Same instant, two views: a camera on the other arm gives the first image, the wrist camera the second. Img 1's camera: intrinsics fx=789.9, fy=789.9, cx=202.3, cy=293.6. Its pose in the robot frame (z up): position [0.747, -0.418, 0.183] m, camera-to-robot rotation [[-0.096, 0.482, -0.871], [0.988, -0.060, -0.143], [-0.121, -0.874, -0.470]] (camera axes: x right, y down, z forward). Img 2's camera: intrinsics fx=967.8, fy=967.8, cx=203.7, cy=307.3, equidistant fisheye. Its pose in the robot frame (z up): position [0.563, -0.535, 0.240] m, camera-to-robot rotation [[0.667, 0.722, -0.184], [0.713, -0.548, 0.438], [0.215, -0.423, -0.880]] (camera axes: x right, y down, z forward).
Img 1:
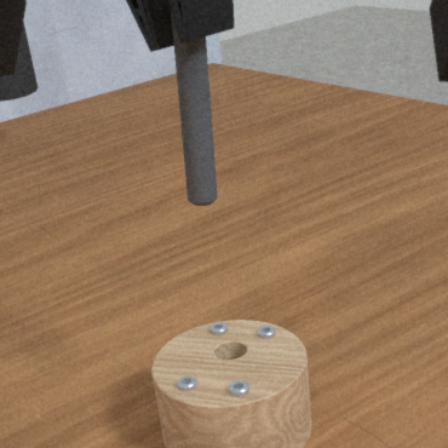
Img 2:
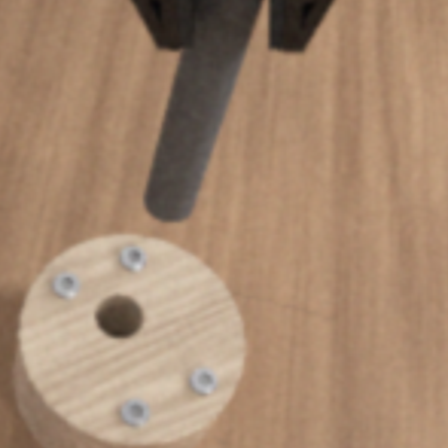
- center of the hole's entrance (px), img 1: (230, 350)
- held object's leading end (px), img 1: (202, 202)
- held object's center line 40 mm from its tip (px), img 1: (192, 75)
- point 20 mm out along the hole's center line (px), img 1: (224, 301)
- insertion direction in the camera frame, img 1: [0.12, 0.87, 0.47]
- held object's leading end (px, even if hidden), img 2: (167, 206)
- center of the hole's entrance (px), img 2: (119, 316)
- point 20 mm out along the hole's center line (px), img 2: (131, 278)
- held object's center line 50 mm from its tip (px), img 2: (225, 10)
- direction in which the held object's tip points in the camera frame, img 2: [-0.20, 0.49, 0.85]
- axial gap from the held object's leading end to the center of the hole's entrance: 59 mm
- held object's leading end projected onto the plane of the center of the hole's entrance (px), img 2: (122, 333)
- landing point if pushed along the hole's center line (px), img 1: (223, 356)
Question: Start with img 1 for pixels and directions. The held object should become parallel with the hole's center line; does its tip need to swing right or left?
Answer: right
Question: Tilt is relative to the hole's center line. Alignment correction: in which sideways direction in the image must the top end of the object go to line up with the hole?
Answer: Left
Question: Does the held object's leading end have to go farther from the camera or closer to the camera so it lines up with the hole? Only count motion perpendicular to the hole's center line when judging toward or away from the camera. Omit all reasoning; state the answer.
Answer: farther
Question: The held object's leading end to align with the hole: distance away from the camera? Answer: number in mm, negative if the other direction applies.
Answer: 4
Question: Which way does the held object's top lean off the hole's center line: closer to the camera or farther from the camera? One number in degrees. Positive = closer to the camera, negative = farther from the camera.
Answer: -3
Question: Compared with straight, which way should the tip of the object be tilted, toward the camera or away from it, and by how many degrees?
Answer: Away from the camera, 3°
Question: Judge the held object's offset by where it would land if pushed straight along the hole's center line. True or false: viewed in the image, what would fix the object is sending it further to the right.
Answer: True
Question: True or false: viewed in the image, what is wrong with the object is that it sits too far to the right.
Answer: False
